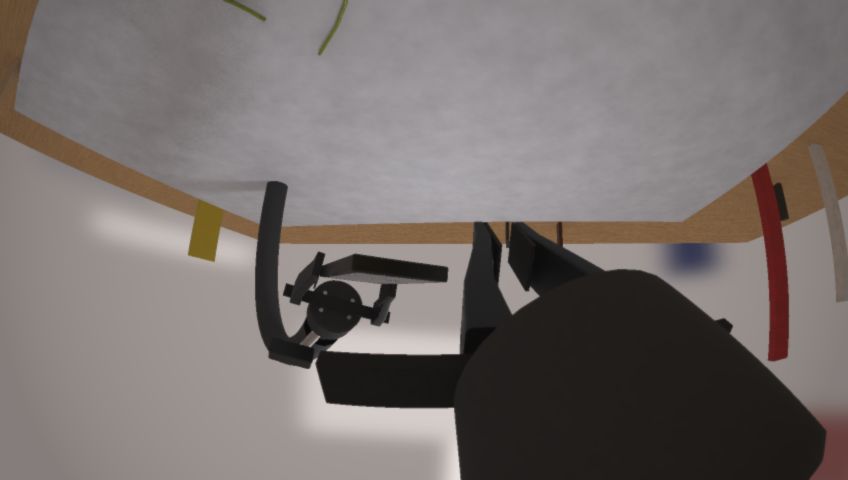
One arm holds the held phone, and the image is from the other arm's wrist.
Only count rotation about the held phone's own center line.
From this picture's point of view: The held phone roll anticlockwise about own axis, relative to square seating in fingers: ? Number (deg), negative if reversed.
9.3
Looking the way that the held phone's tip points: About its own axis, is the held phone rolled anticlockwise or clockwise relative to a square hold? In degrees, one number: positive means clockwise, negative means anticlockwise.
9.3
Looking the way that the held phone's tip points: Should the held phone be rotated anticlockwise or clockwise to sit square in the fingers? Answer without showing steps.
Anticlockwise
